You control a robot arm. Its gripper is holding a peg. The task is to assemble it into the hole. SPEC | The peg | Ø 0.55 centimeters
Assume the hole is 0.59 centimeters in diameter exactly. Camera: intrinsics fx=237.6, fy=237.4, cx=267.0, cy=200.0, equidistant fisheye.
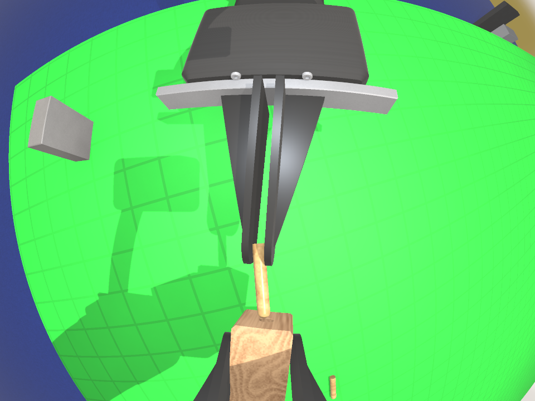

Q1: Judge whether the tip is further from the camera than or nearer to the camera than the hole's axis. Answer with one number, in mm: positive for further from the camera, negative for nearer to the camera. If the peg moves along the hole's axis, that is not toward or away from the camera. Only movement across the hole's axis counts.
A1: 0.6
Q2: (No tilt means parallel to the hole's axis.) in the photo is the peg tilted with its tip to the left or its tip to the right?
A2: right
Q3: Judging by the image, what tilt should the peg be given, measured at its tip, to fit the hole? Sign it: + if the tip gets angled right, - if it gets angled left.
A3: -8.8°
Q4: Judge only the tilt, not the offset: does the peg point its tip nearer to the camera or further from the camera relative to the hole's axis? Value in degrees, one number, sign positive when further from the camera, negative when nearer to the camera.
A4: -0.6
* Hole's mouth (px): (266, 319)
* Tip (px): (264, 317)
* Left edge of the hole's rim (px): (259, 319)
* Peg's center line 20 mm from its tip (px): (260, 273)
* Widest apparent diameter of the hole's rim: 14 px
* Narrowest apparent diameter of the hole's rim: 4 px
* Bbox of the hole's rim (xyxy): [259, 317, 273, 322]
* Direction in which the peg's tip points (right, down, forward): [0.08, 0.98, -0.19]
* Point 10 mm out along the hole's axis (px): (268, 298)
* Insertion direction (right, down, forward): [-0.08, 0.98, -0.18]
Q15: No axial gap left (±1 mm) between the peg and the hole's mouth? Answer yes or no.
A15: Yes
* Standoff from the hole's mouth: 0.7 mm
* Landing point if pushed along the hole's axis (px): (264, 319)
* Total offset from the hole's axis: 1.2 mm
